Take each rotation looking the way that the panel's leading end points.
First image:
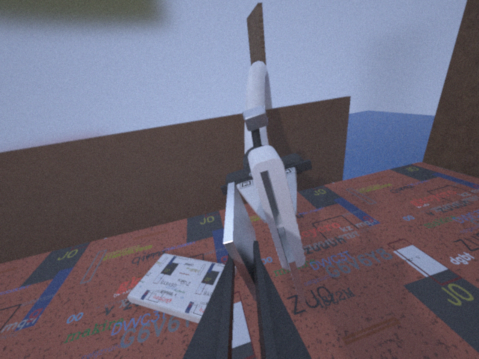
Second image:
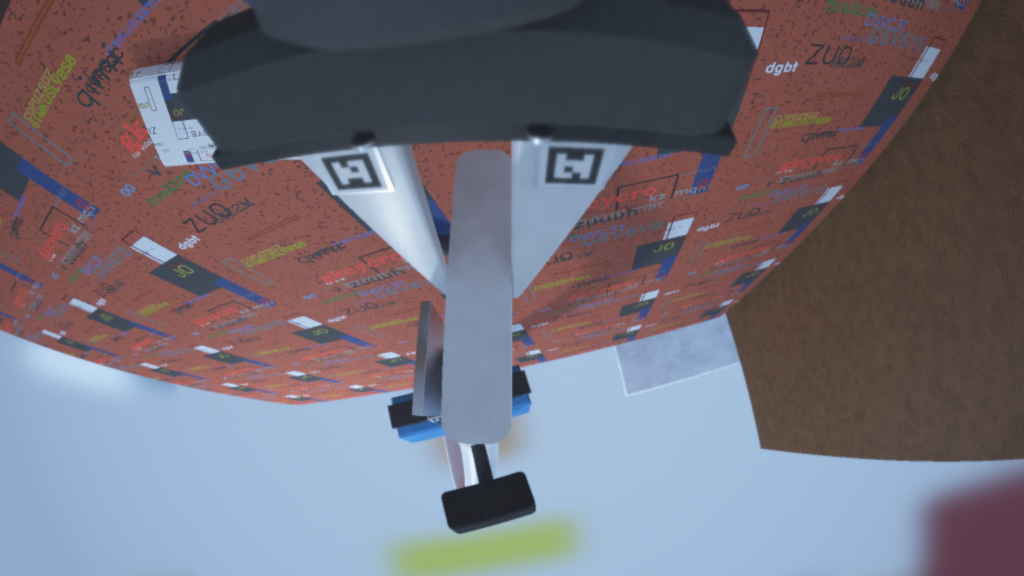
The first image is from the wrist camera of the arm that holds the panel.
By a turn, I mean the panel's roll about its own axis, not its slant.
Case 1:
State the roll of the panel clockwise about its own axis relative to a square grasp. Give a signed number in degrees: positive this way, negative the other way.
-18

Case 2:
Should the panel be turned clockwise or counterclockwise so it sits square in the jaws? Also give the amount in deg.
Clockwise, 18°
